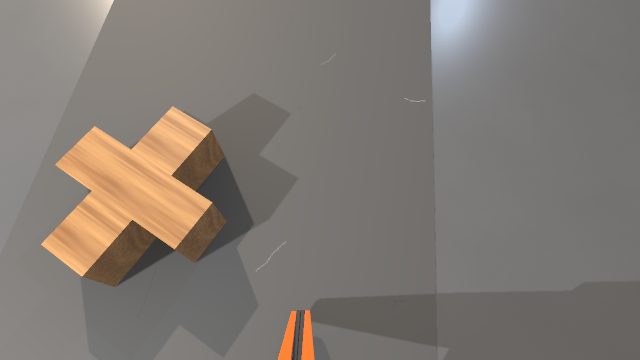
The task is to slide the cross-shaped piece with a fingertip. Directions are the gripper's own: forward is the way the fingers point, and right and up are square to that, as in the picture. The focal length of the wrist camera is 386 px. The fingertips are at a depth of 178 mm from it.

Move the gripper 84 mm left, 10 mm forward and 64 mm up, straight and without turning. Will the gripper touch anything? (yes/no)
yes

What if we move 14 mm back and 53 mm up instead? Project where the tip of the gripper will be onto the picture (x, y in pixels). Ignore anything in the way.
(295, 217)
